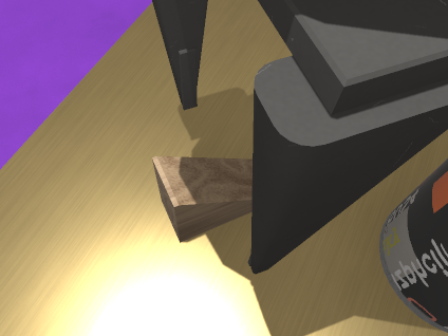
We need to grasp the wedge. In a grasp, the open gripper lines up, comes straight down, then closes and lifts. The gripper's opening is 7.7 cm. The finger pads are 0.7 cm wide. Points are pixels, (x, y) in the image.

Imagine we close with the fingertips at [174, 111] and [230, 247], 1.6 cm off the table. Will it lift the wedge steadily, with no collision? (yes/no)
yes
